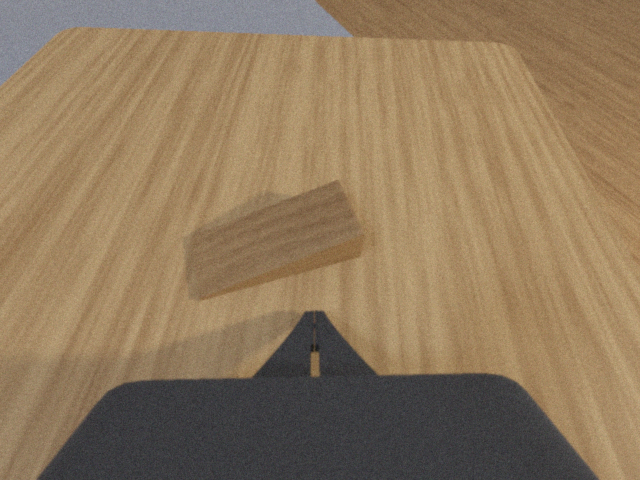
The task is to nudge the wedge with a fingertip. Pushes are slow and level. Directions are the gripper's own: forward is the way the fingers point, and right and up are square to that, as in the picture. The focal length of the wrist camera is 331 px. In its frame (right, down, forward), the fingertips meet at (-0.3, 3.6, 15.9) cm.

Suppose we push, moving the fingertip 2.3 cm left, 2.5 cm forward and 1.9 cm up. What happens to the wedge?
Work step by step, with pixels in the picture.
The push goes from (314, 313) to (269, 258).
In the picture, it goes mostly up.
The center of mass is at (293, 235).
The push's line passes left of the center of mass.
Pushing up, left of the center of mass, turns it clockwise.
Answer: It slides, and turns clockwise by about 15° (seen from above).
